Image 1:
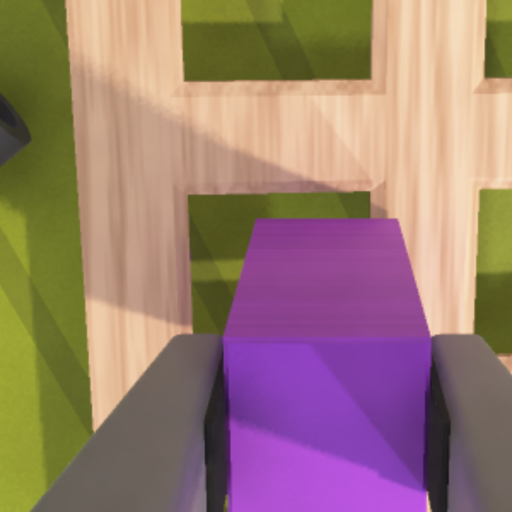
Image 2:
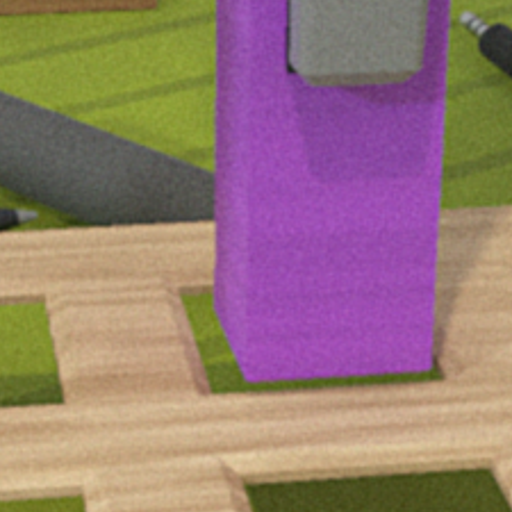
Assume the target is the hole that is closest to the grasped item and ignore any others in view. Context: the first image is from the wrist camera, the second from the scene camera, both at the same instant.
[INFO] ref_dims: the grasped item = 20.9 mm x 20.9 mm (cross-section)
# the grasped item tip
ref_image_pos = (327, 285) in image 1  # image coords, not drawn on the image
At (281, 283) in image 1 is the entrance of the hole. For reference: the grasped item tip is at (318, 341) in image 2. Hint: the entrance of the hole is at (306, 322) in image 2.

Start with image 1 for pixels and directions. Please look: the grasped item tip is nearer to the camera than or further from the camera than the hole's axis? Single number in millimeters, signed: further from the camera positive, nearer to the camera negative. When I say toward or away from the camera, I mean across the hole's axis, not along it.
2
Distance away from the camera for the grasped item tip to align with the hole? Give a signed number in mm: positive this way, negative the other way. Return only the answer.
-2
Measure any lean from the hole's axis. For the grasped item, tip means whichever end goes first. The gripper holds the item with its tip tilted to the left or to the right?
The tip is tilted to the right.
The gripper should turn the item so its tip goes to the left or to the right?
So the tip goes to the left.
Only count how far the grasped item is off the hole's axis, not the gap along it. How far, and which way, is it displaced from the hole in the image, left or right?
7 mm right
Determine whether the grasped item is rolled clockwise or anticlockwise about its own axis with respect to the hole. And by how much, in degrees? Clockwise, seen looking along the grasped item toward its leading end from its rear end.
0°
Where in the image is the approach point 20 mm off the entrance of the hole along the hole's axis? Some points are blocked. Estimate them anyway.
(288, 328)
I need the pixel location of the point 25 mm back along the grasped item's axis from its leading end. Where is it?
(327, 344)
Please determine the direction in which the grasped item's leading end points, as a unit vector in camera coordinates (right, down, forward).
[0.00, -0.26, 0.97]
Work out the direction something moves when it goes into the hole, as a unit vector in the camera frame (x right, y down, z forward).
[-0.09, -0.26, 0.96]
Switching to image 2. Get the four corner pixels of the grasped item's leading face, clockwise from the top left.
(219, 314), (380, 304), (424, 371), (249, 382)
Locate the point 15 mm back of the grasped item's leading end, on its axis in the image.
(321, 219)
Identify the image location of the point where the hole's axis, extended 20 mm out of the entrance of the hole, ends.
(314, 167)
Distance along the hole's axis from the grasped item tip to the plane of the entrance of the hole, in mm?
1 mm
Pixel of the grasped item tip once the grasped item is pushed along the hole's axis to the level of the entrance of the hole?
(317, 349)
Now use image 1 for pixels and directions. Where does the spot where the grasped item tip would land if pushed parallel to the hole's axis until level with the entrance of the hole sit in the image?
(326, 282)
